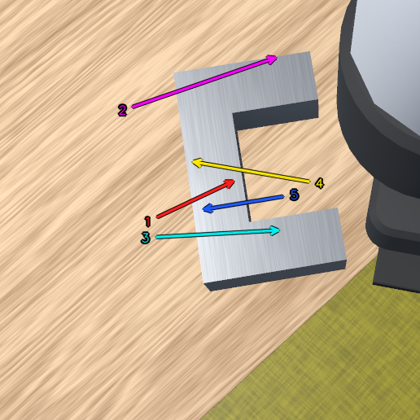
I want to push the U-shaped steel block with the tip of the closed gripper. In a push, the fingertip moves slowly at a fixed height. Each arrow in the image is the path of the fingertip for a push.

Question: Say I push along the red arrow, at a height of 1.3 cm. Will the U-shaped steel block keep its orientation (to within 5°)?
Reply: Yes
